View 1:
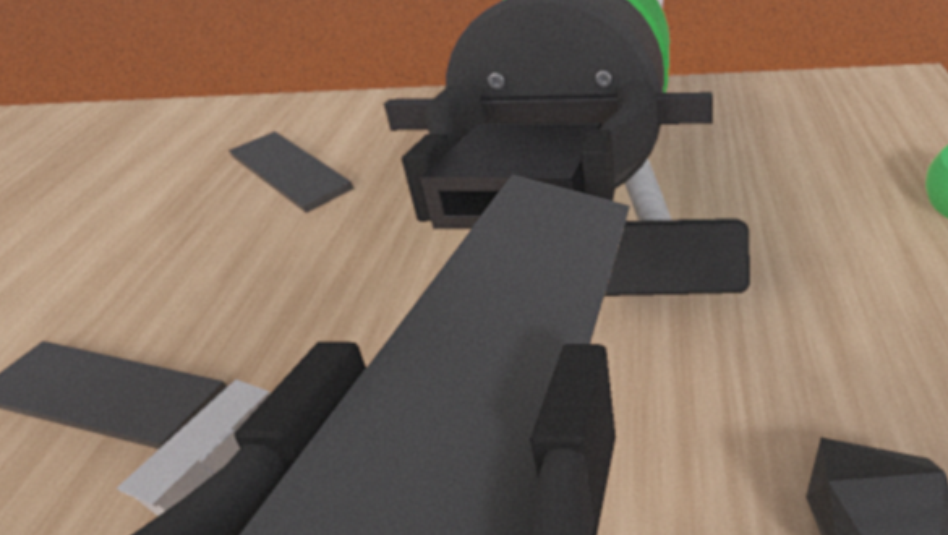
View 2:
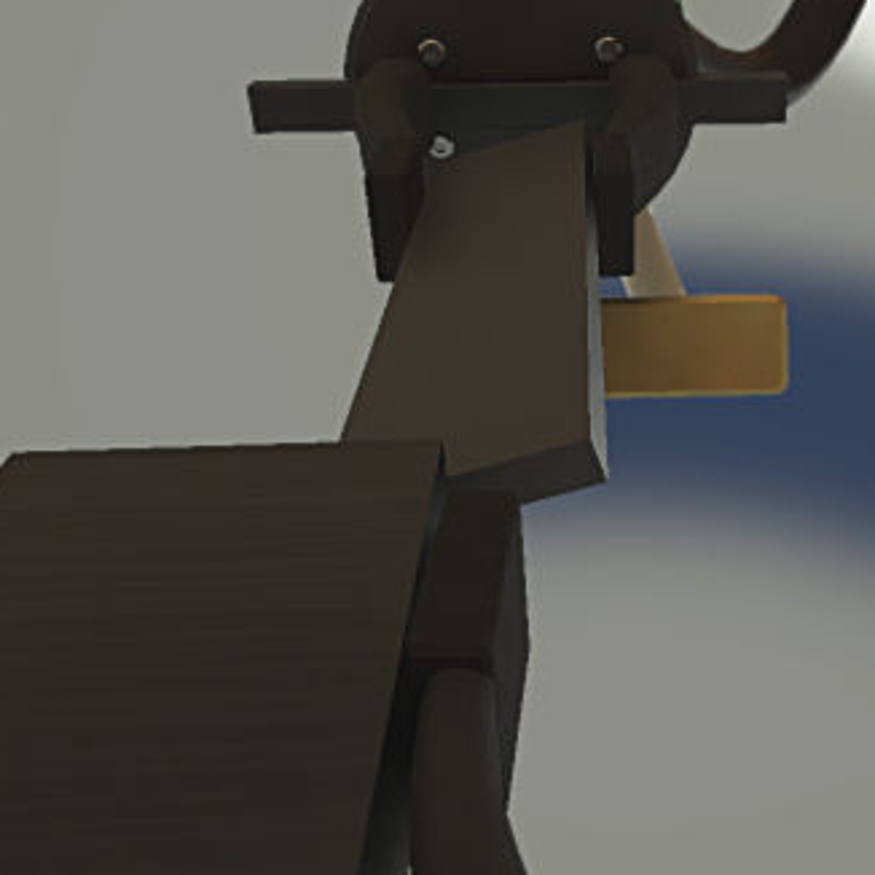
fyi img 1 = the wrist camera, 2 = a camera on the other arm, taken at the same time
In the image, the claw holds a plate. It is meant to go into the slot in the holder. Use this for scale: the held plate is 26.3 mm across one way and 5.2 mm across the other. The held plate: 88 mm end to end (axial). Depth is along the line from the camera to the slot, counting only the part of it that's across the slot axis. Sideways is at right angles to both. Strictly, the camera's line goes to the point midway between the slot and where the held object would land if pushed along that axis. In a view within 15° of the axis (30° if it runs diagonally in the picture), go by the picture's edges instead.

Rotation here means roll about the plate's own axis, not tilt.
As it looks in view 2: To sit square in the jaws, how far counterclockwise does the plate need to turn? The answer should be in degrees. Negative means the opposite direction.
-17
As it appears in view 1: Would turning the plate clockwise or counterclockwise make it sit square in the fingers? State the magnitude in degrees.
17° counterclockwise
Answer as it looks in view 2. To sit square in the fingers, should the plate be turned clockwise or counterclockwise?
Clockwise
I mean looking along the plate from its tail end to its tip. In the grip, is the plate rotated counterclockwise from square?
No
